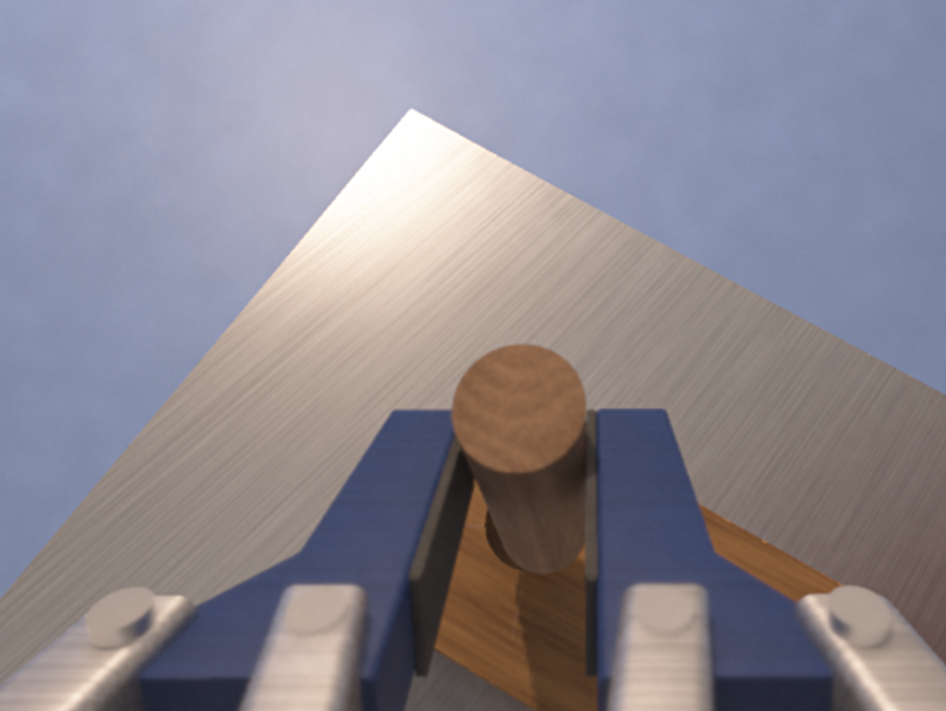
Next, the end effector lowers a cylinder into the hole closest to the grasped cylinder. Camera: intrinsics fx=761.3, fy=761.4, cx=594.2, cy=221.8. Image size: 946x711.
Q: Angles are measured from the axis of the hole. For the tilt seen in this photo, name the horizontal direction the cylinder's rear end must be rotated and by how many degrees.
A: Right, 9°
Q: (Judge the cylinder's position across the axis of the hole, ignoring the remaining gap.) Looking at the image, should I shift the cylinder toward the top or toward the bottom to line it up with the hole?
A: Shift it toward the top of the image.
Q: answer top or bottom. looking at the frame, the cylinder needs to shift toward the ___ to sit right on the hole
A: top
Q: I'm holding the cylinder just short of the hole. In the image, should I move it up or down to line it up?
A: up
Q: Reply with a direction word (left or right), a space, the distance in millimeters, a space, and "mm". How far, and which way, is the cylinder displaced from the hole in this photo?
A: right 1.8 mm
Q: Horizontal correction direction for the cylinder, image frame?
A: left
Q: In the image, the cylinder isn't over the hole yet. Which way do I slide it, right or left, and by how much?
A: Left, 1.8 mm
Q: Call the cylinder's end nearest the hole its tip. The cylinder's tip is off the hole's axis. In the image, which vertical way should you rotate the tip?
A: Up
